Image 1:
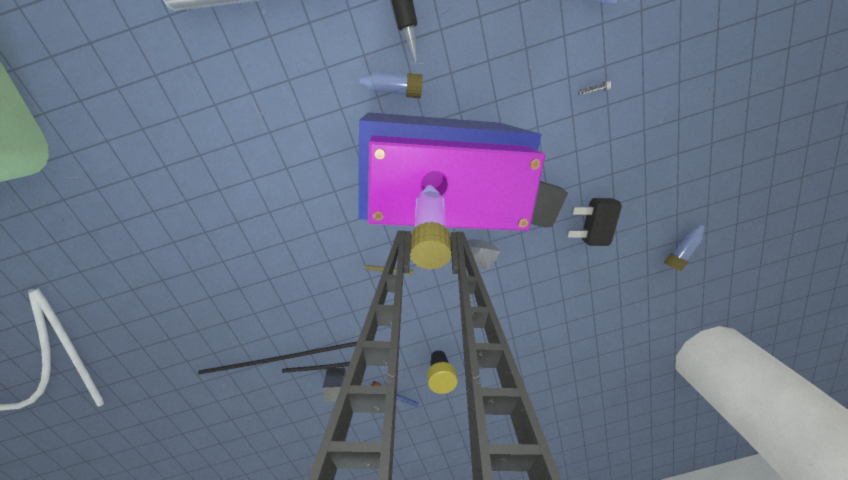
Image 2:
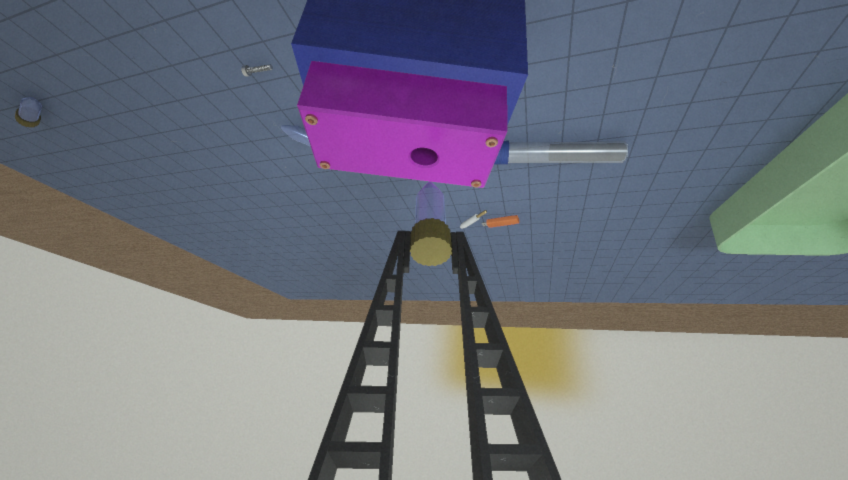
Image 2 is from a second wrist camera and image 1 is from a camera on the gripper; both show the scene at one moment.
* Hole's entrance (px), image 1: (435, 185)
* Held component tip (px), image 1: (429, 187)
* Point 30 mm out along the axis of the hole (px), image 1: (442, 202)
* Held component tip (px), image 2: (429, 184)
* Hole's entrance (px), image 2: (423, 158)
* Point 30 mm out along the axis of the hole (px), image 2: (417, 211)
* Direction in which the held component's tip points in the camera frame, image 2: [0.01, -0.70, 0.71]
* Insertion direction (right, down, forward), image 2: [0.10, -0.91, 0.41]
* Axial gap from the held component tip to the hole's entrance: 13.4 mm
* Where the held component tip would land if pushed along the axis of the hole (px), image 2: (432, 162)
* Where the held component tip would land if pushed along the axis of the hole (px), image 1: (427, 181)

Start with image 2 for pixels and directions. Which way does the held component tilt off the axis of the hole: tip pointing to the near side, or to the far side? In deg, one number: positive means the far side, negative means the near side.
21.2

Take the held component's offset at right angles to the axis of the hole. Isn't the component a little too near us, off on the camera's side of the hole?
No

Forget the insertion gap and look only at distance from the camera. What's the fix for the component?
Move it toward the camera.

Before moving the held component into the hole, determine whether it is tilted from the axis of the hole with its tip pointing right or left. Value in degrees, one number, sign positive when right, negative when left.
-3.5

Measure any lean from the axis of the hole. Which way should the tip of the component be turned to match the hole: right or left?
Right

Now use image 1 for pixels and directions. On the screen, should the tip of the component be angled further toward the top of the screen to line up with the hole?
No
